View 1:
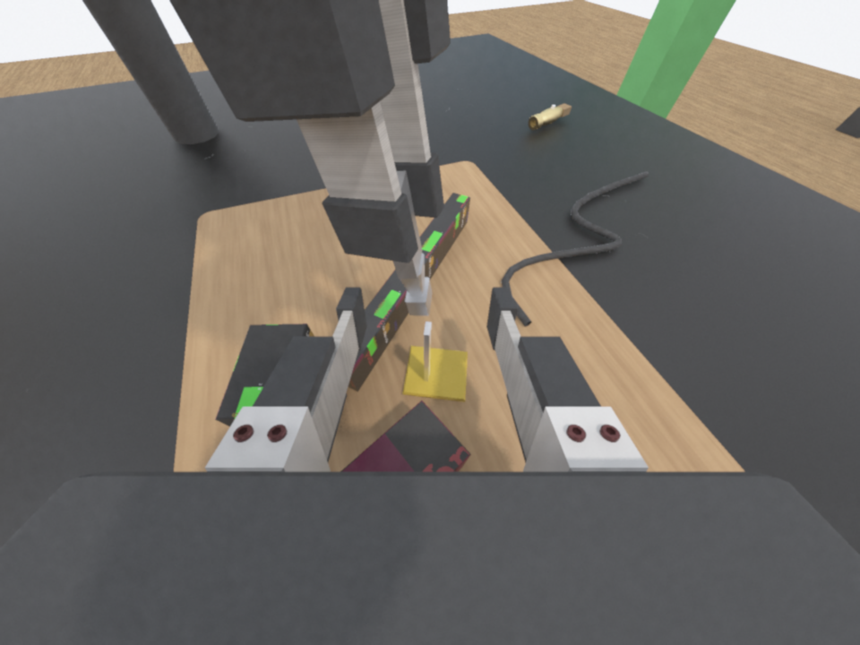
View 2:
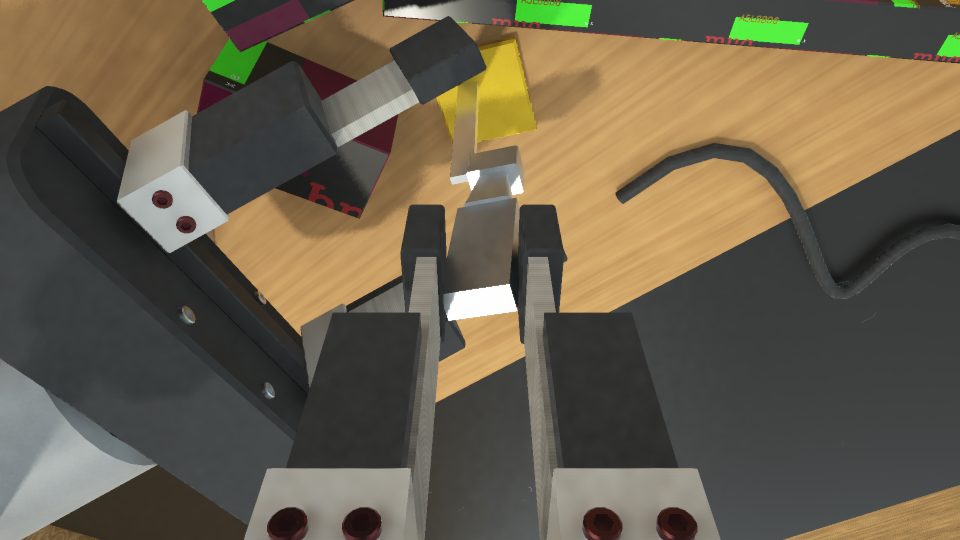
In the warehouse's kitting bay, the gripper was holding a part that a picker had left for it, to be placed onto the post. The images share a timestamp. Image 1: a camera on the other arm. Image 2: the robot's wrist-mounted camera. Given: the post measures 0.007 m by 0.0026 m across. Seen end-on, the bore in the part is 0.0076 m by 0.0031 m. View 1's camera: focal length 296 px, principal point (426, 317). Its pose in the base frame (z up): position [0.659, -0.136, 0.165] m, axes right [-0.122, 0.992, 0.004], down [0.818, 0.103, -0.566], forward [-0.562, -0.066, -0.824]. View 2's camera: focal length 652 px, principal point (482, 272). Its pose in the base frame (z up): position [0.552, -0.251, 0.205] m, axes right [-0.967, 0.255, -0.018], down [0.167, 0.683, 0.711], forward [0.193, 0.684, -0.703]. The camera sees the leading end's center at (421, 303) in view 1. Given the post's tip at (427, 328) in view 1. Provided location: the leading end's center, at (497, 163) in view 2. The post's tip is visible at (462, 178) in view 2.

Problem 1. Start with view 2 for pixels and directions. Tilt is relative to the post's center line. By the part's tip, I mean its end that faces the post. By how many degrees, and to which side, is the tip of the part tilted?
4.2° to the right
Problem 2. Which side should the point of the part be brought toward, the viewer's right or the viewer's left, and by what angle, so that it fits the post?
The viewer's left, 4.2°
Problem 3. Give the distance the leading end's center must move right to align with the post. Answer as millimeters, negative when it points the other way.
-9.7
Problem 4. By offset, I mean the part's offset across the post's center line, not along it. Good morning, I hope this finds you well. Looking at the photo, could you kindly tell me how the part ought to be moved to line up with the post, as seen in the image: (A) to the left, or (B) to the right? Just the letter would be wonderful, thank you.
A
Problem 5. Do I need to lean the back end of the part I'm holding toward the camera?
No.
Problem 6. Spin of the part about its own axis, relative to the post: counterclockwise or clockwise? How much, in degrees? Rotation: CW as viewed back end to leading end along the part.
Counterclockwise, 0.4°
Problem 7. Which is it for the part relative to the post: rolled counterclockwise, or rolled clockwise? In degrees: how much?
Counterclockwise, 0.4°
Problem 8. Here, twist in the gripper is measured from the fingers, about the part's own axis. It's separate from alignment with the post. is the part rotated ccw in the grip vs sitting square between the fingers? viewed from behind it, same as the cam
yes
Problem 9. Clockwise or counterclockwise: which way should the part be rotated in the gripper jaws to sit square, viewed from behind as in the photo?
Clockwise
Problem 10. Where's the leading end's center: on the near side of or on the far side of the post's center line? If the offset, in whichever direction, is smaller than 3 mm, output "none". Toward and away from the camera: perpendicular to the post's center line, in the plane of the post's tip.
Near side
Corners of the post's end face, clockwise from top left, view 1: (425, 321), (431, 322), (429, 335), (423, 334)
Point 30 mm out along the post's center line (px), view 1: (428, 283)
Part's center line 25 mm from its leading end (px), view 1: (411, 266)
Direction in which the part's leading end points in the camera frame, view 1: [0.14, 0.55, 0.83]
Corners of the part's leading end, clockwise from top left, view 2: (469, 153), (517, 144), (525, 173), (478, 182)
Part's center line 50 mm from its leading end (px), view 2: (482, 275)
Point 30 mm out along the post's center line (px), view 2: (458, 250)
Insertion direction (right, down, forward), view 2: [0.02, -0.71, 0.70]
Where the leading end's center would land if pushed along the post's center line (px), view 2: (497, 158)
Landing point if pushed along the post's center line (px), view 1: (421, 306)
